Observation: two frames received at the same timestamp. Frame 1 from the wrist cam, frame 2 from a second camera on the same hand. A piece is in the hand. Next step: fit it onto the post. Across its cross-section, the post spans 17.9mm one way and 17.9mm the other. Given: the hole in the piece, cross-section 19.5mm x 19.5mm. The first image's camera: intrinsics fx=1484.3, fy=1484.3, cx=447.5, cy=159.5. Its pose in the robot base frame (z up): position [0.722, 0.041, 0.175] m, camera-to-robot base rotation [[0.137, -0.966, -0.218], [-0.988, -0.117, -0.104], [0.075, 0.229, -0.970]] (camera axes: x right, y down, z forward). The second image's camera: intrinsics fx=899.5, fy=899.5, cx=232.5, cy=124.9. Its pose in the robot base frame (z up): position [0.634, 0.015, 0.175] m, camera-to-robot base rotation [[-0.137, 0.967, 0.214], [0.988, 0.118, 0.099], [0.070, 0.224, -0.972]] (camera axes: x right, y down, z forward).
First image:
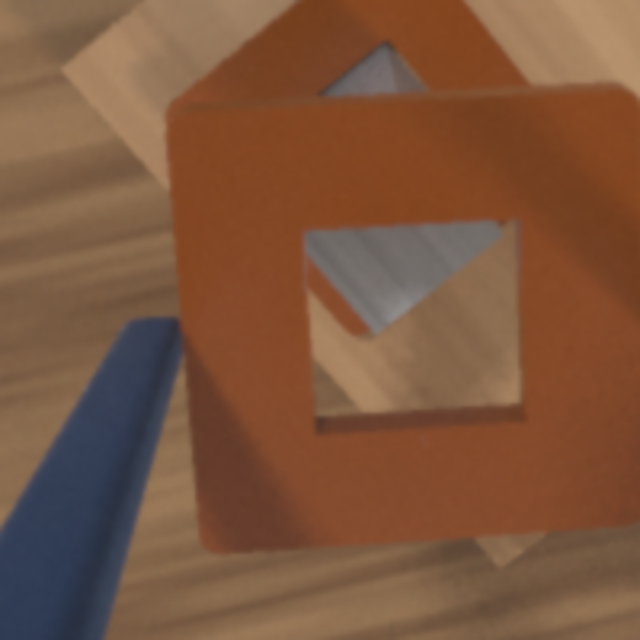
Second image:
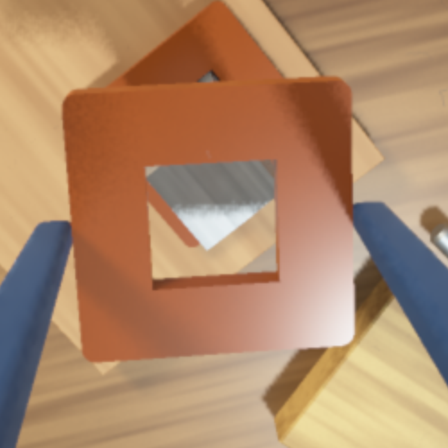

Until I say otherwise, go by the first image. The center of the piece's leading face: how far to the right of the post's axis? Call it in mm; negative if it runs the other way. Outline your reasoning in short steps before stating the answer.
Leading end at (414, 312), post at (388, 225)
Gap along the axis ≈ 23.4 mm
Pushed straight on, it lands at (402, 242)
Its miss has a component of 12.0 px to the right
Scale that way ≈ 9.18 px/mm
Offset = 12.0 / 9.18 = 1.3 mm
=> 1.3
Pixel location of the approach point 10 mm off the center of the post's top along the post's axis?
(391, 251)
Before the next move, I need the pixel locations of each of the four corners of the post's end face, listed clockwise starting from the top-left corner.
(271, 214), (401, 111), (502, 235), (375, 334)
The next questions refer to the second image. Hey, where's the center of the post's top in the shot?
(214, 184)
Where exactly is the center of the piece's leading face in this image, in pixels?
(212, 216)
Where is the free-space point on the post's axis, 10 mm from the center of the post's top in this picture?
(217, 201)
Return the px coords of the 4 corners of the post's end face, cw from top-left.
(144, 178), (222, 116), (283, 191), (207, 250)
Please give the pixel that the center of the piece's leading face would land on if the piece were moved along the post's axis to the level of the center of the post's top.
(206, 174)
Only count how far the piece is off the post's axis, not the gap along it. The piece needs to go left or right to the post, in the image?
Right
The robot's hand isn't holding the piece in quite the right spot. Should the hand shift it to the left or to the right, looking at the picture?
It should shift it to the right.
